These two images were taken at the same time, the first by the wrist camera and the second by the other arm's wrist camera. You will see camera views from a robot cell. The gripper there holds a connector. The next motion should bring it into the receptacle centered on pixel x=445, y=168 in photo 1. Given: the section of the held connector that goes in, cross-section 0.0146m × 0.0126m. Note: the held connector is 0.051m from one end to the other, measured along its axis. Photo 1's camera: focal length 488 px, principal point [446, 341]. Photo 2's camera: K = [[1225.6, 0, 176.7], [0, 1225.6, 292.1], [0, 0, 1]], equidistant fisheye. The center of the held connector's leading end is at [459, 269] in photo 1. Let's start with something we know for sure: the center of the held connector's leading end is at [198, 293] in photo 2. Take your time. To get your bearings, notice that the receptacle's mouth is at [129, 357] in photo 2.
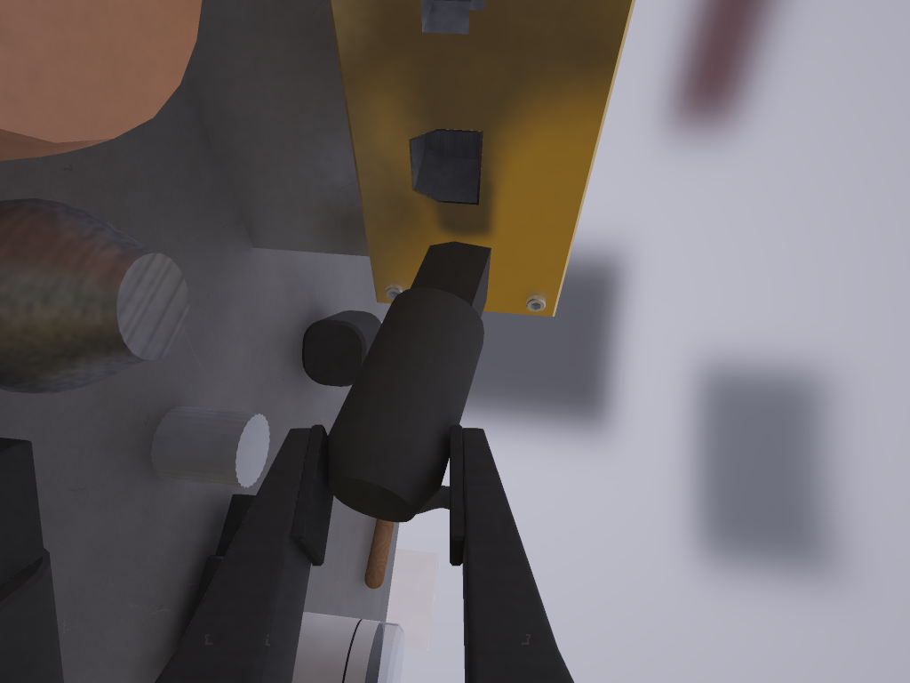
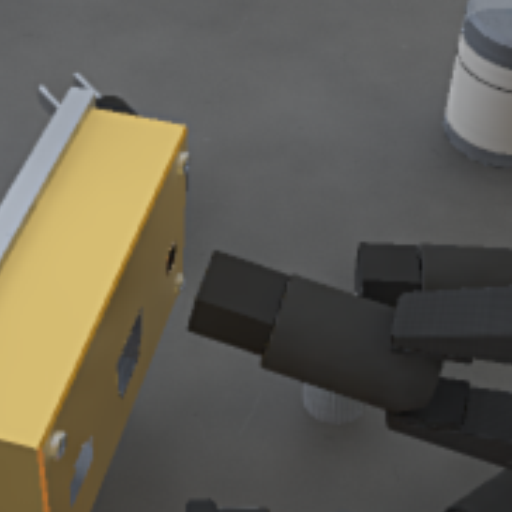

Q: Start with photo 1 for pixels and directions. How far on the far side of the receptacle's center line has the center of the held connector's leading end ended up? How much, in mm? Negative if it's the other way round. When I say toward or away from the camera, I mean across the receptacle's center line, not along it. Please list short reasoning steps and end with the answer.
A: Photo 1: tip at [459, 269], receptacle at [445, 168]
Photo 2: tip at [198, 293], receptacle at [129, 357]
Let g be the gap along the axis, d the offset away from photo 1's camera, and s the offset to the right in photo 1
s ≈ 6.1 mm
In photo 1 it looks 18.9 mm out along the axis: 0.53 g + 0.85 d - 0.05 s = 18.9
In photo 2 it looks 10.9 mm out along the axis: 0.98 g + 0.15 d - 0.14 s = 10.9
Solving: g = 9.4 mm, d = 16.7 mm
So: 16.7

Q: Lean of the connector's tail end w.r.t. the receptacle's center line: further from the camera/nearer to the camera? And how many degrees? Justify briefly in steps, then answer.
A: If it were straight, the connector would be seen about 43° from end-on
It's seen about 44° from end-on
Its tail end leans 44 - 43 = 1° further from the camera, so its tip points nearer to the camera
So: 1° further

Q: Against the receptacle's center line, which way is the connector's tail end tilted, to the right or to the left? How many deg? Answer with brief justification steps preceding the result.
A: Tip at [459, 269]
50 mm back along its center line: [374, 492]
If it were straight, that would be at [427, 502]
The difference has a component of 54.9 px to the left
At about 6.81 px/mm, that's 54.9 / 6.81 = 8.1 mm
Its tail end leans asin(8.1 / 50) = 9° that way, so its tip points to the right
So: 9° left

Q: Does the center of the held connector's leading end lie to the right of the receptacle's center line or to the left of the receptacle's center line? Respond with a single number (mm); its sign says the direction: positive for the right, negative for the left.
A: 6.1
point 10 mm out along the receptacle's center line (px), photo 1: [439, 198]
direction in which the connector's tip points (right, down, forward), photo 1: [0.27, -0.75, 0.60]
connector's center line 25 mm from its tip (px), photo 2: [314, 333]
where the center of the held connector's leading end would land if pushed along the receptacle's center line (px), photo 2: [154, 284]
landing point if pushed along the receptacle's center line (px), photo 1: [463, 240]
